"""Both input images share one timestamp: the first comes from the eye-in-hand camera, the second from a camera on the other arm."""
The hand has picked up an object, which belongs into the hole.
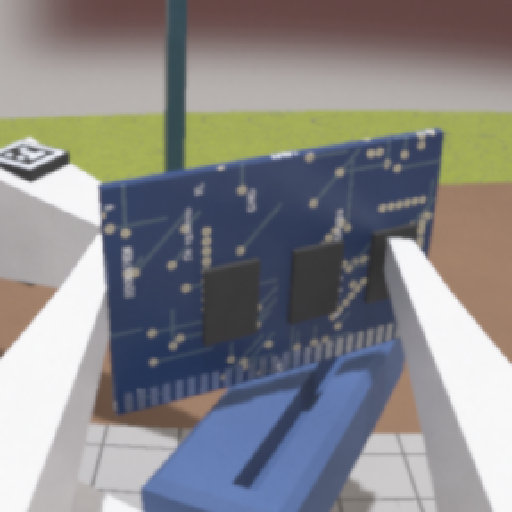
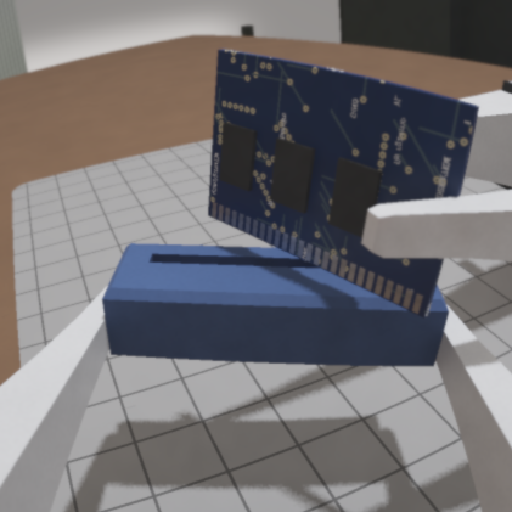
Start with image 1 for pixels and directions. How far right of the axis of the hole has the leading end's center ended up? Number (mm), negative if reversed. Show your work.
Leading end at [276, 371], hole at [314, 385]
Gap along the axis ≈ 3.9 mm
Pushed straight in, it lands at [275, 391]
Its miss has a component of 38.5 px left
Scale that way ≈ 6.11 px/mm
Offset = 38.5 / 6.11 = 6.3 mm
Answer: -6.3

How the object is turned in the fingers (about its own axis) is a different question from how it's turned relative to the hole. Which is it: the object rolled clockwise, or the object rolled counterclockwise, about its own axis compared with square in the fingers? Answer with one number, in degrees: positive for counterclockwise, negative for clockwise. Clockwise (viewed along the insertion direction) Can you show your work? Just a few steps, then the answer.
Across its leading end, its midline runs from [120, 412] to [409, 332]
Square in the fingers, that would run from [113, 366] to [436, 372]
So it's rolled about 26° counterclockwise
Answer: +26

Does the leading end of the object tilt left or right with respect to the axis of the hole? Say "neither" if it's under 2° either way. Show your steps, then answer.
Leading end at [276, 371]
30 mm back along its center line: [286, 201]
If it were straight, that would be at [282, 194]
The difference has a component of 4.7 px right
At about 7.01 px/mm, that's 4.7 / 7.01 = 0.7 mm
Its back end leans asin(0.7 / 30) = 1° that way, so its leading end points left
Answer: neither

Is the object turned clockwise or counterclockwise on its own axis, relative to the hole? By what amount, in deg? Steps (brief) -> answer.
Across its leading end, its midline runs from [120, 412] to [409, 332]
Matched to the hole, that would run from [201, 475] to [330, 293]
So it's rolled about 40° clockwise
Answer: 40° clockwise

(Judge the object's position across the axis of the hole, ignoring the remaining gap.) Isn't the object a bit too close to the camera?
Yes

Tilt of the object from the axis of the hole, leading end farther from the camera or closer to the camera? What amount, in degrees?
5° farther

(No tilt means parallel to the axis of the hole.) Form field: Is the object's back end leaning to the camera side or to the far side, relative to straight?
The back end leans 5° to the camera side.
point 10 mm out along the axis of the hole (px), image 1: [318, 333]
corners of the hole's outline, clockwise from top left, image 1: [354, 310], [373, 313], [256, 491], [231, 483]
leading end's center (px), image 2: [305, 259]
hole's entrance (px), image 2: [283, 262]
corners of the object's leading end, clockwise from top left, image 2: [209, 217], [214, 215], [424, 313], [420, 317]
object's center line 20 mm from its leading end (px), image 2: [319, 162]
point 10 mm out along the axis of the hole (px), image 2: [285, 219]
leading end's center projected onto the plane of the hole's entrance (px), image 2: [304, 276]
